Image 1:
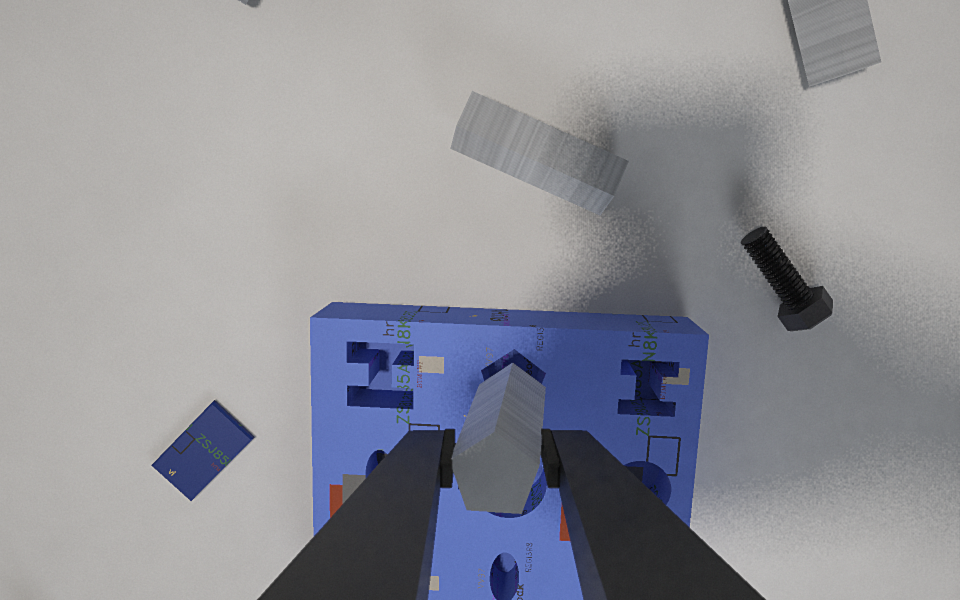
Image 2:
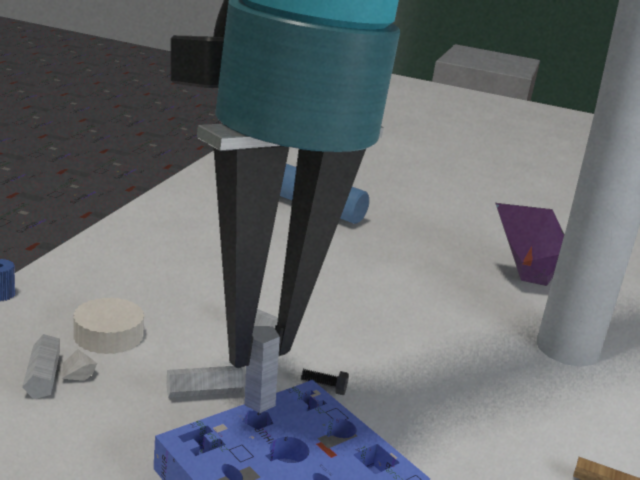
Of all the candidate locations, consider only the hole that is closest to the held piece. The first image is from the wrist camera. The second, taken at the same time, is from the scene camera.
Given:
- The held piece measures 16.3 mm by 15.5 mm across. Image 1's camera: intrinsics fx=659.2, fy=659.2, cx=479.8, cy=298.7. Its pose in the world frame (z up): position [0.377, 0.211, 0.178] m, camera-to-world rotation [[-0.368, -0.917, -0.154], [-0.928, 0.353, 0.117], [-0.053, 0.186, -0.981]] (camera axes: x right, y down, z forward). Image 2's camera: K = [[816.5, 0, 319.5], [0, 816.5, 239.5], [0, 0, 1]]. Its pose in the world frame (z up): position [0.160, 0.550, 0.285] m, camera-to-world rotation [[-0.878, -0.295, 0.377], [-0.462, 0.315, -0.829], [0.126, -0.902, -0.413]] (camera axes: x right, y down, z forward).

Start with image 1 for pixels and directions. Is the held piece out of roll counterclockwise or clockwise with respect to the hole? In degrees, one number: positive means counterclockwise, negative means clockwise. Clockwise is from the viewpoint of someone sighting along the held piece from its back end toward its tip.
2
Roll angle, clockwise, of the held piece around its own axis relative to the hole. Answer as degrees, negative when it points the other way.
-2
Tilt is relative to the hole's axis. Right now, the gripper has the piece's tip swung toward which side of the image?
Right
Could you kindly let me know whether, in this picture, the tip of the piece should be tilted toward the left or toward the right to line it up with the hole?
The tip should be tilted toward the left.
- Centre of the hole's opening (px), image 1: x=512, y=381
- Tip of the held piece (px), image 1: x=512, y=396
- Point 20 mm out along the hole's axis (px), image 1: x=512, y=408
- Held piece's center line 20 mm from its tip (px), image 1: x=505, y=426
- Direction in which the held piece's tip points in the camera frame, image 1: [0.12, -0.19, 0.97]
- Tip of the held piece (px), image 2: x=259, y=402
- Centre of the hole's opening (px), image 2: x=258, y=419
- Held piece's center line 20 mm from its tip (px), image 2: x=261, y=371
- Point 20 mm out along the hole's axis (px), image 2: x=261, y=388
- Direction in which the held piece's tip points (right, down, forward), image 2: [-0.07, 0.89, 0.46]
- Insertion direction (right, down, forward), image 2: [-0.13, 0.90, 0.41]
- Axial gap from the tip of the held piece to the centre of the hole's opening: 11.3 mm
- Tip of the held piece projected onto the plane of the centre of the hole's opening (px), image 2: x=257, y=419
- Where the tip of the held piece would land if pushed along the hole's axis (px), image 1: x=512, y=382
